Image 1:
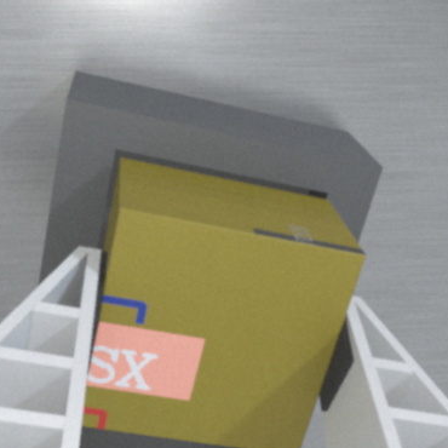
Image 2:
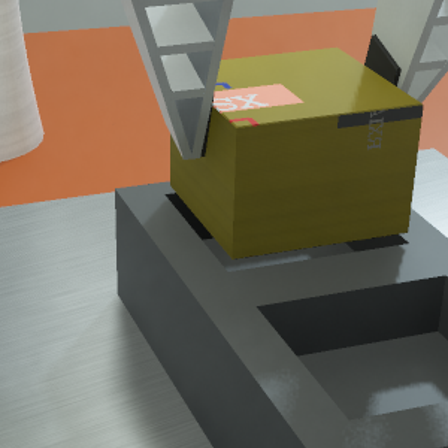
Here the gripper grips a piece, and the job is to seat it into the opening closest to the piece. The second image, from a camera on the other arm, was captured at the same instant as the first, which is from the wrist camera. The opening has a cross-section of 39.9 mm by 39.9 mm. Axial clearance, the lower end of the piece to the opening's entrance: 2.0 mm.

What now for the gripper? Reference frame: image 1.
It's lined up and straight, so slide it straight in.
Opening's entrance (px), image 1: (200, 270)
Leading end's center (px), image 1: (203, 275)
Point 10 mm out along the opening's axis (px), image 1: (204, 292)
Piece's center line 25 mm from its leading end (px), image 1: (215, 337)
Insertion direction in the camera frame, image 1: [-0.10, -0.46, 0.88]
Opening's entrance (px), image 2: (281, 217)
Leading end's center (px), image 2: (283, 208)
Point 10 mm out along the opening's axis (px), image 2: (284, 174)
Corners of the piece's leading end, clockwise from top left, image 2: (170, 186), (328, 165), (408, 233), (231, 260)
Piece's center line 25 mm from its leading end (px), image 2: (290, 95)
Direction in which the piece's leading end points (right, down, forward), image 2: [0.01, 0.84, 0.54]
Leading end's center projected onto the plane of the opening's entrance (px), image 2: (283, 217)
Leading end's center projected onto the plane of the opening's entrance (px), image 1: (202, 271)
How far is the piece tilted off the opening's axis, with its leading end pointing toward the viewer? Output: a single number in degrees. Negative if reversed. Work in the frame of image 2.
0
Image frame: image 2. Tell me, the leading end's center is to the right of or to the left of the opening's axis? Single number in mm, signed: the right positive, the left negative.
0
